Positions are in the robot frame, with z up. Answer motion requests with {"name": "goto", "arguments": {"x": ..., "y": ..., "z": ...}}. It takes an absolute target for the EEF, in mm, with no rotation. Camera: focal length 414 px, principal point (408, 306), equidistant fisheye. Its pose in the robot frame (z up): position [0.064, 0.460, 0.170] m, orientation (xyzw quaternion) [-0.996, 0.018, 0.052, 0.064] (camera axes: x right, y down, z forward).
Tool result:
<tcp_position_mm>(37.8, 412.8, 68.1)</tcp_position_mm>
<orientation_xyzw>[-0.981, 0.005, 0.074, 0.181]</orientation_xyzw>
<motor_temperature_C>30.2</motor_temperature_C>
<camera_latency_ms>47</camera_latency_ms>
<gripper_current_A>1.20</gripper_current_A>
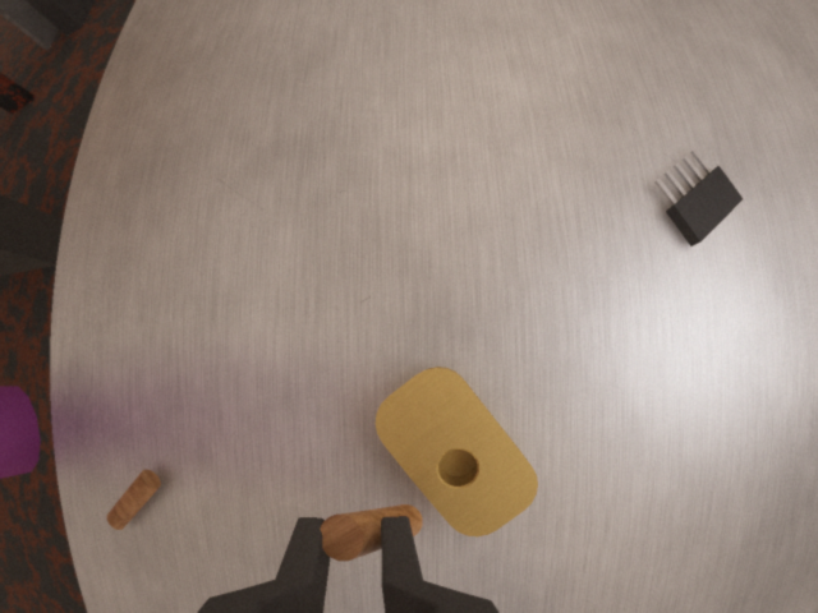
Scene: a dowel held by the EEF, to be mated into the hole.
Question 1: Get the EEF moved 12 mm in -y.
{"name": "goto", "arguments": {"x": 37.8, "y": 400.8, "z": 68.1}}
